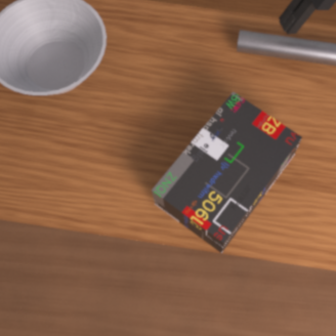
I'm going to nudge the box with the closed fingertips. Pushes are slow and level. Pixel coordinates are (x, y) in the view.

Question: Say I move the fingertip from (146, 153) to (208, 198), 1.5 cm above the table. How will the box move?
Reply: It slides, and turns counterclockwise by about 35° (seen from above).
